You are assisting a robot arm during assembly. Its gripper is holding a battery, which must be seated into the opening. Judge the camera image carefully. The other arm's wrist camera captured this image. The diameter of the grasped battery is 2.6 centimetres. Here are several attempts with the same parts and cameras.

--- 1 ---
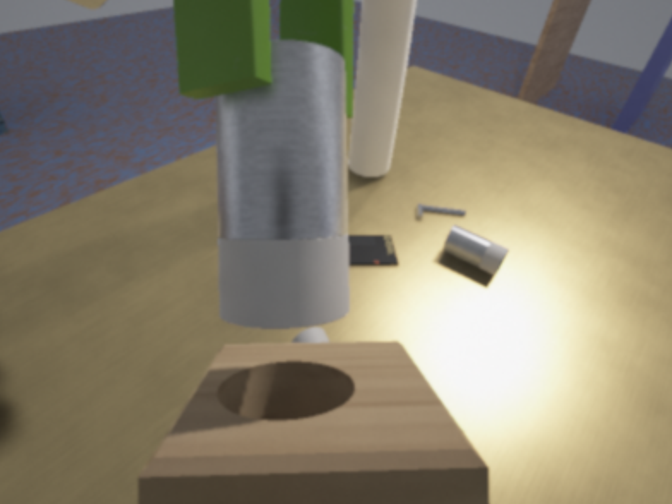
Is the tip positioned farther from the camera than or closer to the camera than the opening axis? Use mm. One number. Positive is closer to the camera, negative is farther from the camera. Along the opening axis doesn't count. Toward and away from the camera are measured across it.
0
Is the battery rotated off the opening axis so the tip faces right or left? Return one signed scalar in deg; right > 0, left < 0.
0
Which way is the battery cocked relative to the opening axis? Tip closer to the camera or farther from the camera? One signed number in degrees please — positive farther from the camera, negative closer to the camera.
0
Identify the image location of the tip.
[285, 311]
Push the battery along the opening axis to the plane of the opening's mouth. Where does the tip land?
[286, 386]

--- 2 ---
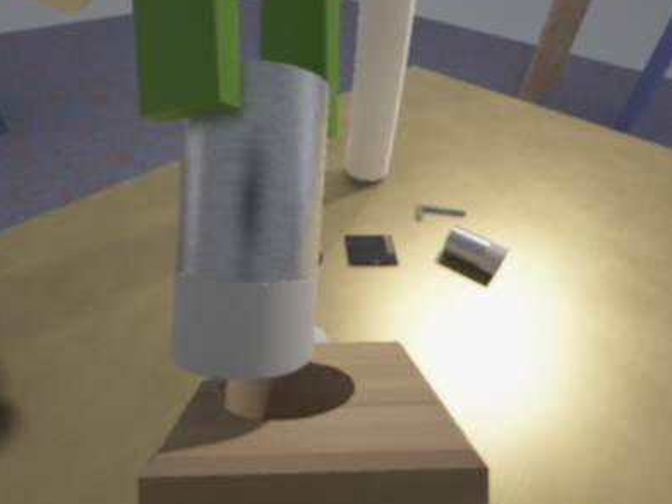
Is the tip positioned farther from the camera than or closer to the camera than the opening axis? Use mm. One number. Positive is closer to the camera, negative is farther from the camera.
+5
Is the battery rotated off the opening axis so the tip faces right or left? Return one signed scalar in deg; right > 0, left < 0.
-5
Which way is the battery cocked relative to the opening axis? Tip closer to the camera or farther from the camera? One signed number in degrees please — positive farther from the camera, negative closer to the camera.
+2
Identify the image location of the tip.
[242, 351]
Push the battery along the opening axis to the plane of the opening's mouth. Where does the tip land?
[243, 401]

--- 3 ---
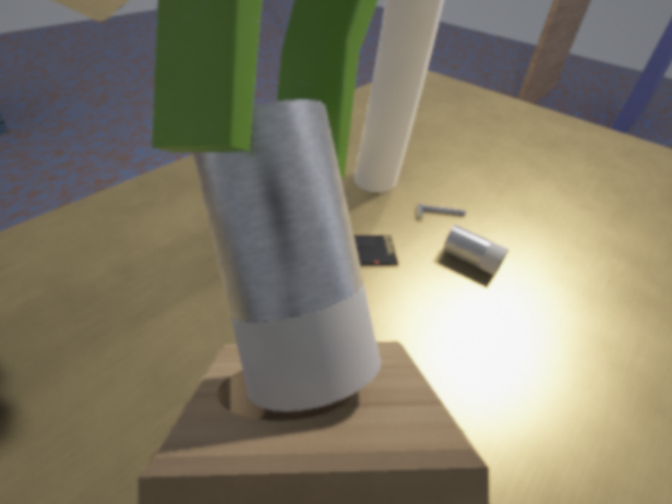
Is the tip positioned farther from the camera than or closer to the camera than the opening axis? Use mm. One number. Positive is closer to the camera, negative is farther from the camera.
+4
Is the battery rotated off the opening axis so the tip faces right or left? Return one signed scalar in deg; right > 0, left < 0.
+11
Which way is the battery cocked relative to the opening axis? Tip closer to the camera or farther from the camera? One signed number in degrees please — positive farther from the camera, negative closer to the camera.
+1
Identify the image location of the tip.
[314, 374]
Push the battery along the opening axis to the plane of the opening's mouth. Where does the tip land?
[315, 393]

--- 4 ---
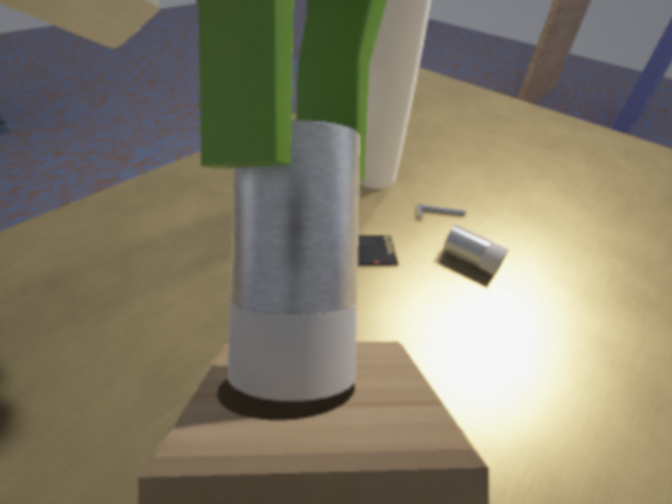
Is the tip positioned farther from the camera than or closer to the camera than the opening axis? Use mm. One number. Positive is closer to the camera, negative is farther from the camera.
-2
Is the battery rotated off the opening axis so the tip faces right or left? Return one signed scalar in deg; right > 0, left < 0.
-3
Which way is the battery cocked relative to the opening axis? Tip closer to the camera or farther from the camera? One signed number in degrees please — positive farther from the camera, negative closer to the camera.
-1
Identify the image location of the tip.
[292, 375]
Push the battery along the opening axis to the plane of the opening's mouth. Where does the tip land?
[292, 382]

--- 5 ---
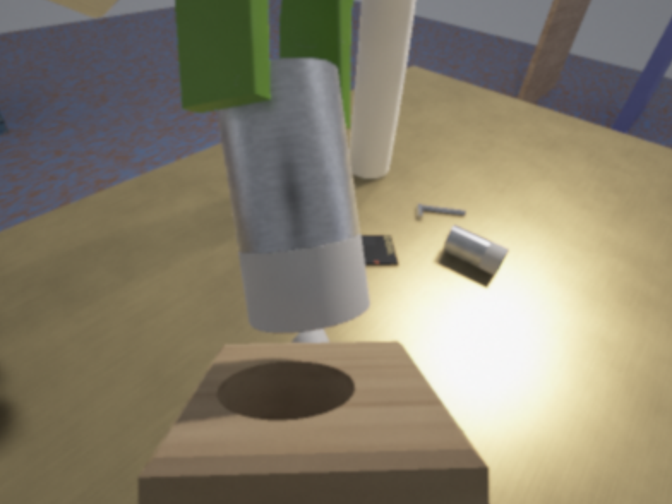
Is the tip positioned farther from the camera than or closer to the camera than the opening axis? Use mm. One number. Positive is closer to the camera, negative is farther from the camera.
-5
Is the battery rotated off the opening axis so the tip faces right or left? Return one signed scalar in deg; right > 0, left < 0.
+7
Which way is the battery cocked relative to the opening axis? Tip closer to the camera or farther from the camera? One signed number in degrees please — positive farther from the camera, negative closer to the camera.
+2
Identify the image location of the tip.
[310, 312]
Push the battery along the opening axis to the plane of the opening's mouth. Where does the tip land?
[311, 375]

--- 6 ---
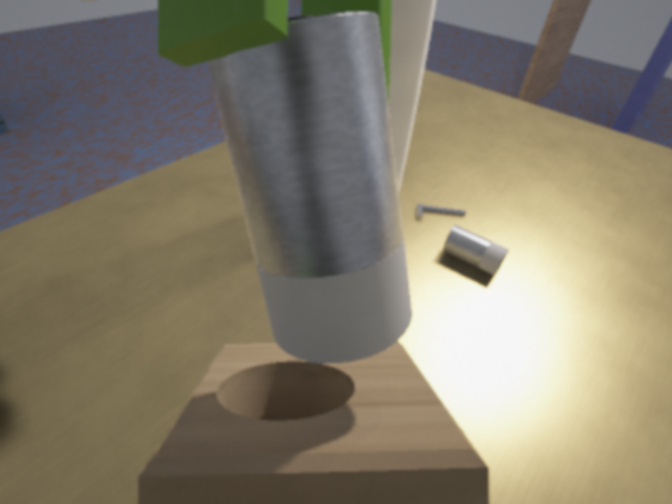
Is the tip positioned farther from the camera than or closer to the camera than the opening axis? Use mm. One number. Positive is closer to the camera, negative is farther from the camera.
+7
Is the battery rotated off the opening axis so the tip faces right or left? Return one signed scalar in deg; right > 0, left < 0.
+9
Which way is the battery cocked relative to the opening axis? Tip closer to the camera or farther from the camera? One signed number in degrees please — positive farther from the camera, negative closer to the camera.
+18
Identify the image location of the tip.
[341, 318]
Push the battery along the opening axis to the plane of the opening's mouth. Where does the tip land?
[343, 400]

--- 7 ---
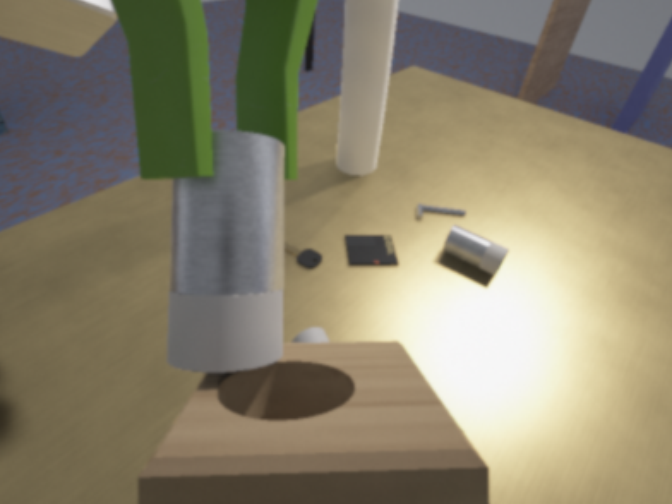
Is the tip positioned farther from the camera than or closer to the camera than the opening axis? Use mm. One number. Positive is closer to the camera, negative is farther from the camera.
-14
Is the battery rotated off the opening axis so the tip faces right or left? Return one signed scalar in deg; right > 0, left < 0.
-2
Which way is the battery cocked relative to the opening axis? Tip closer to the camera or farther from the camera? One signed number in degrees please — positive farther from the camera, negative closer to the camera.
-5
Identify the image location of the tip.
[226, 356]
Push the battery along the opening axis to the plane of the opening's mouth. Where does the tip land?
[226, 365]

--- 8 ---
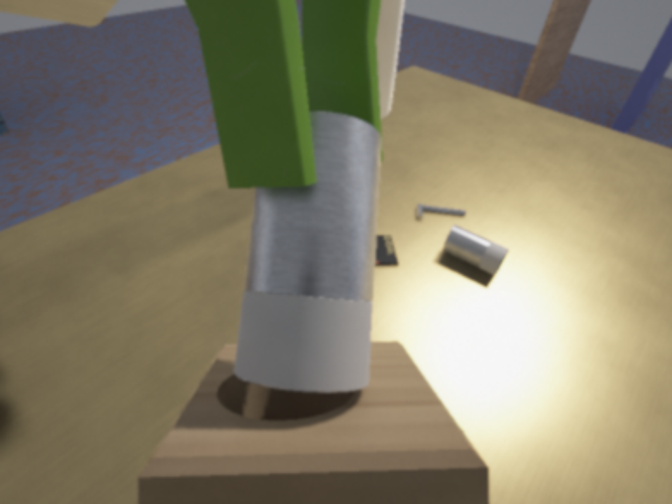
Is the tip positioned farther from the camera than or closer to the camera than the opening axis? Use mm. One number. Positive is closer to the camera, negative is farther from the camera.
+3
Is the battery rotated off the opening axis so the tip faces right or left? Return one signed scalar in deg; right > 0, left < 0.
-7
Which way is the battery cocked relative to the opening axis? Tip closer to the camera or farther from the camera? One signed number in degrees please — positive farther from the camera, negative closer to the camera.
-12
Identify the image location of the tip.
[301, 377]
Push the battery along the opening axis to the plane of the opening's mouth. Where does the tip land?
[301, 392]
